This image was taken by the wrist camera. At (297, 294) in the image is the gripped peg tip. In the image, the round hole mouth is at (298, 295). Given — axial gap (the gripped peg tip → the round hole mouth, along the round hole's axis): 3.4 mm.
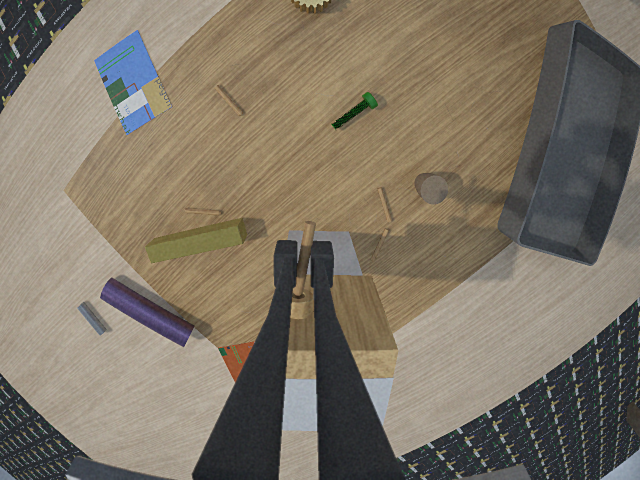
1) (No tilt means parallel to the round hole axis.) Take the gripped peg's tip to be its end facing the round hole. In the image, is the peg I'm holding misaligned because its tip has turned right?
No
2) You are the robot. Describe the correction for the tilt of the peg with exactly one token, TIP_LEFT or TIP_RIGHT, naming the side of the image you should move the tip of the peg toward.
TIP_RIGHT
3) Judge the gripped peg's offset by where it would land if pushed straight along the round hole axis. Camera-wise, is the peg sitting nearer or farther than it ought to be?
nearer
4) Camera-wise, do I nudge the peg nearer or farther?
farther
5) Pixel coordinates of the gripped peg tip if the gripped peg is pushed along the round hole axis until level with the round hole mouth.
(297, 301)
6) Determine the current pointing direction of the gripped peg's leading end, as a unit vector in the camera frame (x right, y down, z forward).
[-0.17, 0.93, 0.33]
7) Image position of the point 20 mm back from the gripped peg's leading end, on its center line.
(304, 254)
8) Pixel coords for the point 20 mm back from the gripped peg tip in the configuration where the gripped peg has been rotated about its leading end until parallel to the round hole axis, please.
(297, 254)
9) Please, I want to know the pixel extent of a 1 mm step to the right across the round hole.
2.1
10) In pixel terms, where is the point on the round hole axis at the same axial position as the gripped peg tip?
(298, 288)
